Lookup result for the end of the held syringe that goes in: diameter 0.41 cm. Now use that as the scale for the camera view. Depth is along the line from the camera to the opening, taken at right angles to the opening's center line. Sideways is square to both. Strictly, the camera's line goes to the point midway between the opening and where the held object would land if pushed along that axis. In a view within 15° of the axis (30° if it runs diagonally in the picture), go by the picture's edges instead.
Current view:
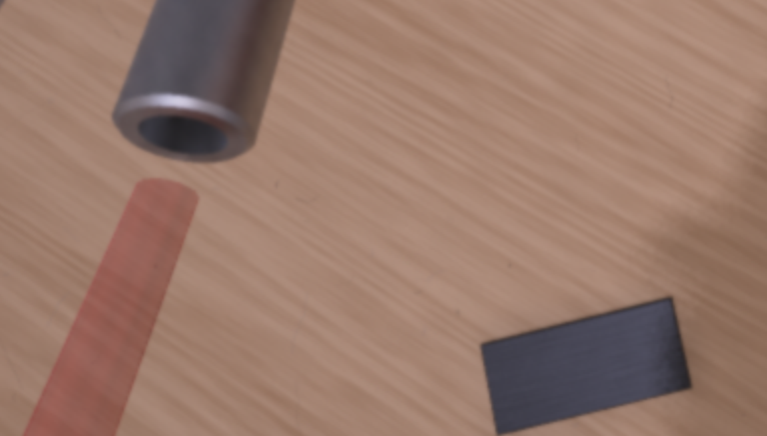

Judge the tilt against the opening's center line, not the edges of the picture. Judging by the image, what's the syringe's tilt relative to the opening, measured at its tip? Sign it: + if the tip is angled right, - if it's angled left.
3.4°
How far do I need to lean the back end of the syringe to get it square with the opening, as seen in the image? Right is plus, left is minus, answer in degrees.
3.4°
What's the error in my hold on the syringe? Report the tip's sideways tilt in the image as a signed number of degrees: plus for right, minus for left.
3.4°
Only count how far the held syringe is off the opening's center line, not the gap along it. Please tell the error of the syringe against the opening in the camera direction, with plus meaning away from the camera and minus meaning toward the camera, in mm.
+1.5 mm
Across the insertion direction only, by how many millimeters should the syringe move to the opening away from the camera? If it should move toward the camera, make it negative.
-1.5 mm
